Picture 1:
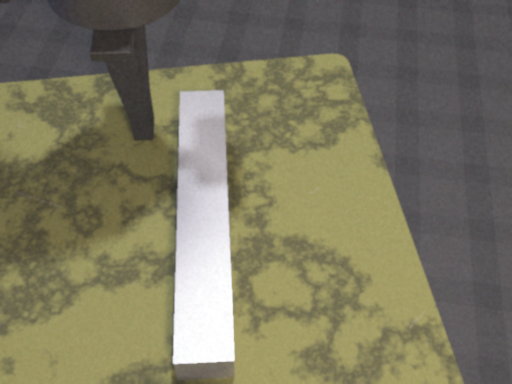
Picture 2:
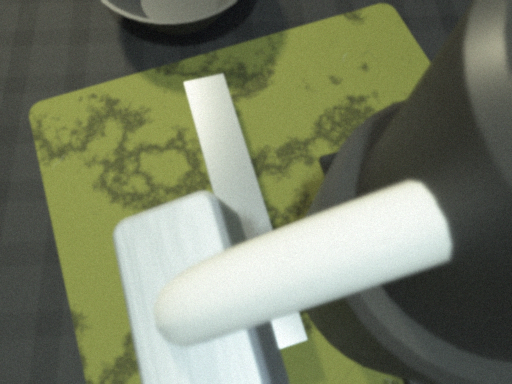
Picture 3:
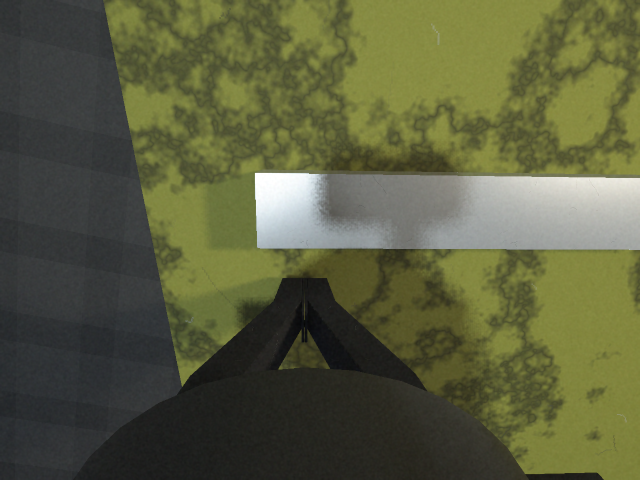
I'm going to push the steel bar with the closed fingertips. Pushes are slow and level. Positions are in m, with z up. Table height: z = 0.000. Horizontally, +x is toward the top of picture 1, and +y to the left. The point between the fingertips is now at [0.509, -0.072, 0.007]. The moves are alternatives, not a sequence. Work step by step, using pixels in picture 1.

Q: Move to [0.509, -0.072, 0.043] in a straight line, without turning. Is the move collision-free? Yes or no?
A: Path of the gripper's tip: [144, 129] to [137, 91]
Height above the table: 0.007 m to 0.043 m
Nothing is in the way.
Answer: Yes

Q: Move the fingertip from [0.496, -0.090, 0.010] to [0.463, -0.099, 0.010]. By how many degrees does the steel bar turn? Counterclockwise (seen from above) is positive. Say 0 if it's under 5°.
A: Center of mass: [203, 215]
Path: [168, 140] to [178, 177]
Looking along the push, its line passes 0.009 m right of the center of mass.
The fingertip meets that side 77° from head-on, so it slides along it, and the force ends up near the center of mass.
Answer: 0
